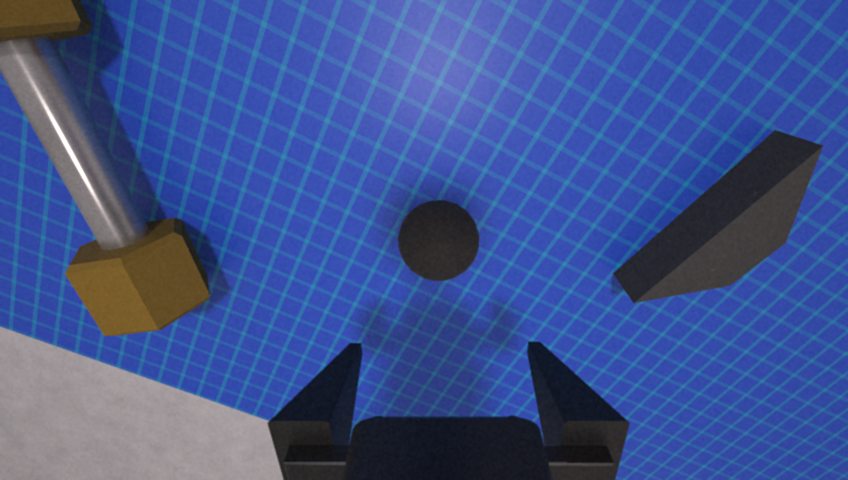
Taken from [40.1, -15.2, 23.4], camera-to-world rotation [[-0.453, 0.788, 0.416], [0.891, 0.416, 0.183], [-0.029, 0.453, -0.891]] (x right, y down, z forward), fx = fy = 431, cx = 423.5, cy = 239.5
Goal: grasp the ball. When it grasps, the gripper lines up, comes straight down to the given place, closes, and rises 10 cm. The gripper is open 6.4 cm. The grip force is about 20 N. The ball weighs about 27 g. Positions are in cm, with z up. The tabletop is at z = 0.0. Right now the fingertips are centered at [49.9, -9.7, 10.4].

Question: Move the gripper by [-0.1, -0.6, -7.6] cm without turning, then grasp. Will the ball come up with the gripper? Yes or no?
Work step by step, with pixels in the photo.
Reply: Open fingertips: [373, 248] and [491, 245]
Their height above the table: 2.7 cm
Way in: clear.
The fingers overlap it by 1.7 cm from their tips.
Width at the pads: 4.2 cm
Once gripped, the pads press on it about 10° from head-on.
Weight: about 27 g
Center of mass: [438, 240], 0.1 cm horizontally from the middle of where it's gripped
The pads can hold that.
Answer: Yes

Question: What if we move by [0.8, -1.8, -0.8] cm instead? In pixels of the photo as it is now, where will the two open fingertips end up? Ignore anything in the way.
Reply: [316, 332] and [474, 330]

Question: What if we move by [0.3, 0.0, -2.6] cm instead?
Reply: [368, 313] and [512, 312]

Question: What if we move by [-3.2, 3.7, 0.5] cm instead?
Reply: [486, 334] and [666, 332]

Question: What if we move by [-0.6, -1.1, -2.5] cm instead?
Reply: [353, 290] and [502, 288]

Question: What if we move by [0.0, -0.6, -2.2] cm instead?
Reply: [356, 307] and [505, 306]

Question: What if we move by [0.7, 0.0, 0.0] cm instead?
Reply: [354, 360] and [517, 359]

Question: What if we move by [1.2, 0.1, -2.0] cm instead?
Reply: [360, 338] and [505, 336]

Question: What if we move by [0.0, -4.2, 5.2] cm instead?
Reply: [186, 422] and [427, 422]
